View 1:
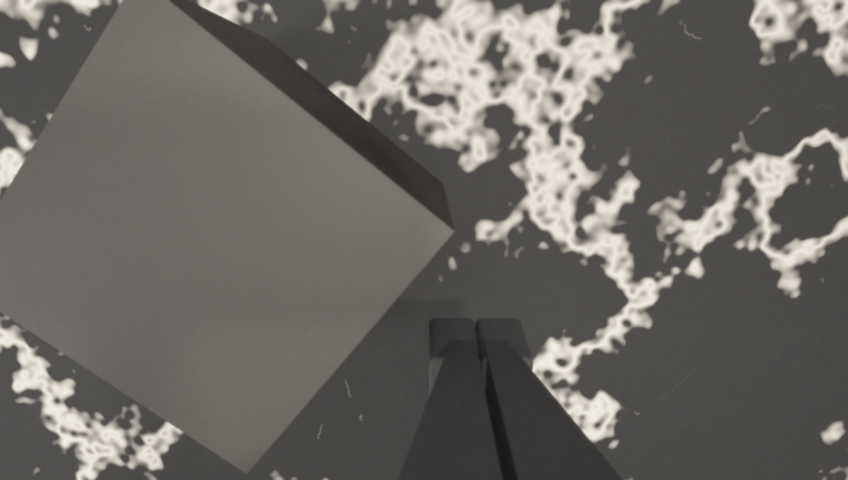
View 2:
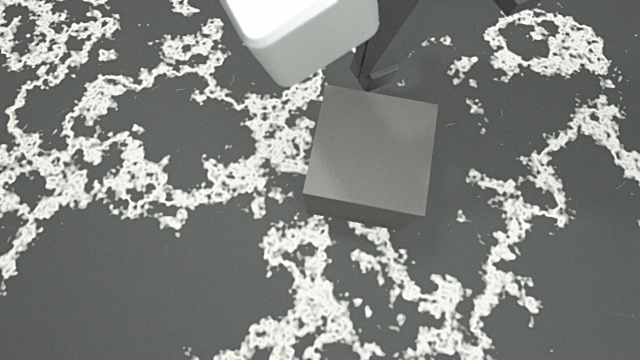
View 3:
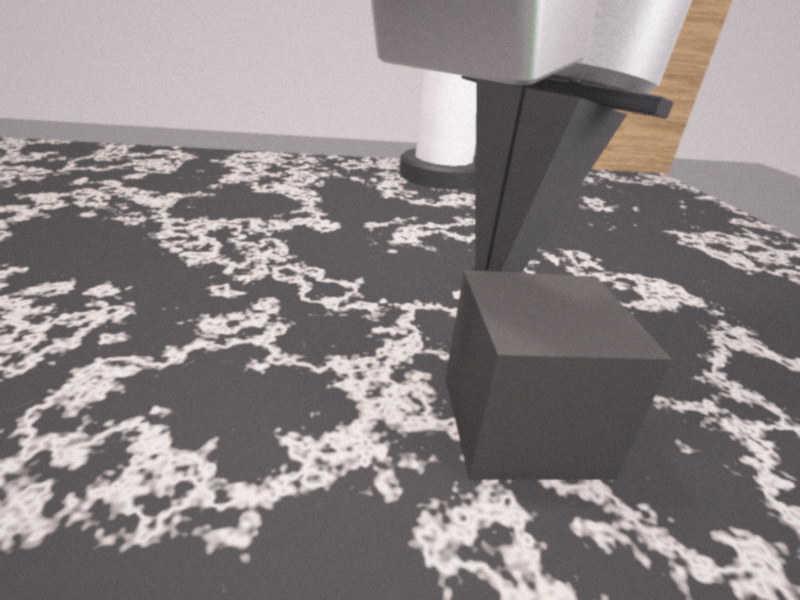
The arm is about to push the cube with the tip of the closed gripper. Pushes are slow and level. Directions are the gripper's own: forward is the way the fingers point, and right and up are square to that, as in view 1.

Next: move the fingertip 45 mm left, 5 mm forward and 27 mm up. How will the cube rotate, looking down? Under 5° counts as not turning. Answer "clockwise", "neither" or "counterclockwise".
neither
